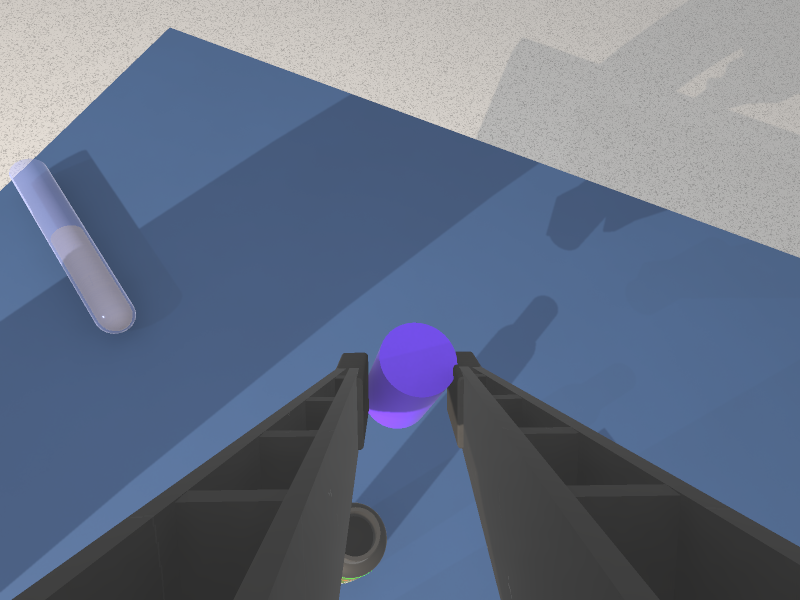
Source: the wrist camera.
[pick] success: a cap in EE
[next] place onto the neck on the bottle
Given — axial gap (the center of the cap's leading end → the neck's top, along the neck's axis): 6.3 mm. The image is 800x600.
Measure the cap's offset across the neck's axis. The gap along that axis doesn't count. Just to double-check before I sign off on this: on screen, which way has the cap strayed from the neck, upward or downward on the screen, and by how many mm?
Upward, 37.9 mm
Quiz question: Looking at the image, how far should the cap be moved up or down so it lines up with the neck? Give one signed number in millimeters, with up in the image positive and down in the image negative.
-37.9 mm
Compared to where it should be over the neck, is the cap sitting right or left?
right
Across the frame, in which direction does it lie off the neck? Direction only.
right
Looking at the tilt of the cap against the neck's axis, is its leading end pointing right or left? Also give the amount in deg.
Left, 4°
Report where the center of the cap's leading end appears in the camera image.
[395, 395]
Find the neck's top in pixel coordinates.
[355, 533]
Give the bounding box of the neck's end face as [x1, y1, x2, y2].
[330, 506, 381, 561]
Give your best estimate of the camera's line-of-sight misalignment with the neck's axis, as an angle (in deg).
6°
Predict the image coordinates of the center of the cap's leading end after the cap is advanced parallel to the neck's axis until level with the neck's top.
[393, 402]
